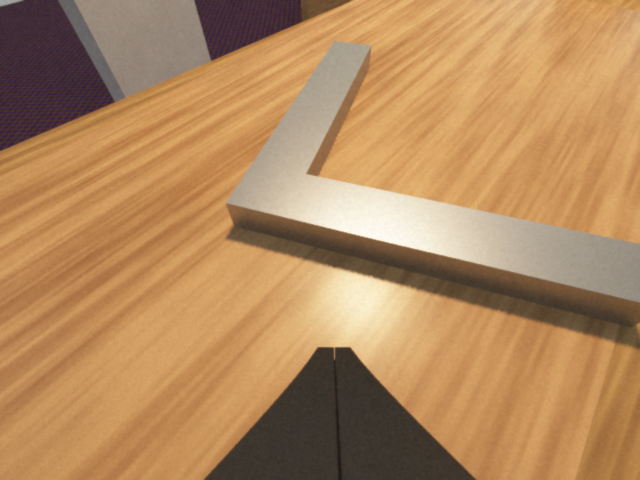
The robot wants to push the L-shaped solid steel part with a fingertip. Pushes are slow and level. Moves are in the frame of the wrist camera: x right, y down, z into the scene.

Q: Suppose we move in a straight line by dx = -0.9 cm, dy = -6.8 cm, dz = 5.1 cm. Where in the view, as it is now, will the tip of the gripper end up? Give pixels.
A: (310, 182)

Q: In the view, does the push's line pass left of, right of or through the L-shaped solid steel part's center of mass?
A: Left of it

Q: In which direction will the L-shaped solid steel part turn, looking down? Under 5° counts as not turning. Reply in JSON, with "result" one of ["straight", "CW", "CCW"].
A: {"result": "CW"}
